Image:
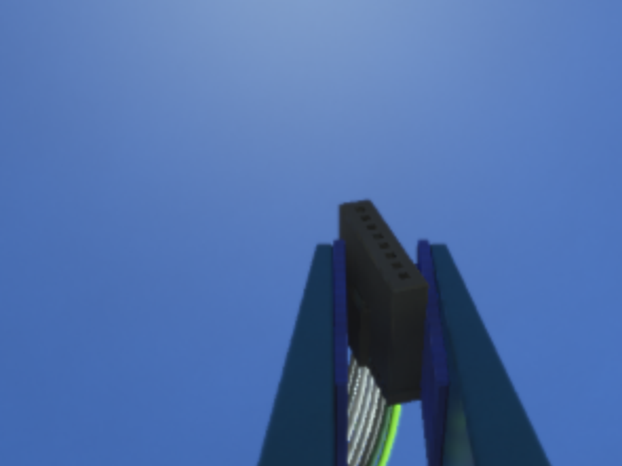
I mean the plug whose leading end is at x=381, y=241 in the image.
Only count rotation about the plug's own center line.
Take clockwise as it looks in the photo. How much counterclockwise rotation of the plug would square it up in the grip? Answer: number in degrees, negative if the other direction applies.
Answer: -17
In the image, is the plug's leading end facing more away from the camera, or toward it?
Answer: toward
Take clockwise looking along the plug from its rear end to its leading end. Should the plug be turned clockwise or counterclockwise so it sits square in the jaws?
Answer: counterclockwise
